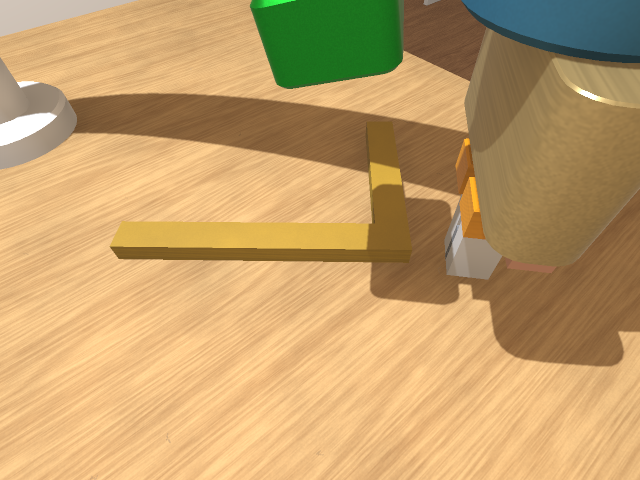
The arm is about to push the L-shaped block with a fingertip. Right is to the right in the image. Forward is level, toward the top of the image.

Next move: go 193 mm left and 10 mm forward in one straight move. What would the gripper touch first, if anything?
The L-shaped block
